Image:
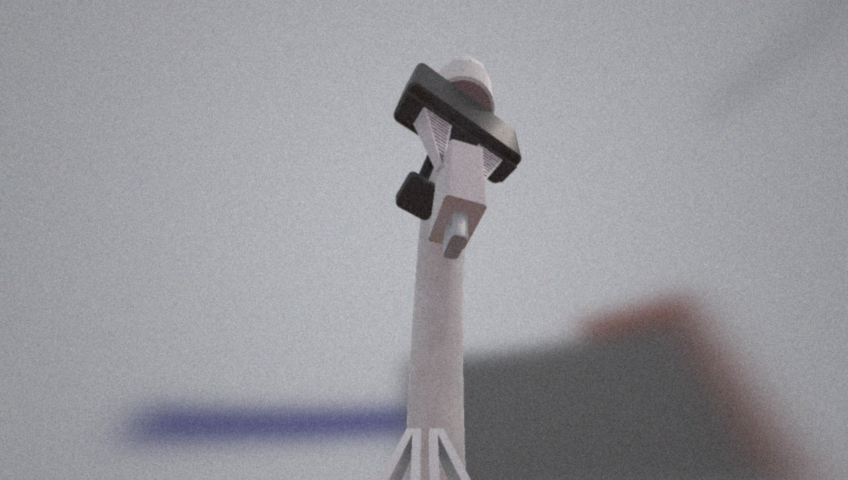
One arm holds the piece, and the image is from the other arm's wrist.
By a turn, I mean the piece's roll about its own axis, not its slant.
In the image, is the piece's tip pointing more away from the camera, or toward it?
Toward
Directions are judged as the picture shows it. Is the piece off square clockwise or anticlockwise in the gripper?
Anticlockwise
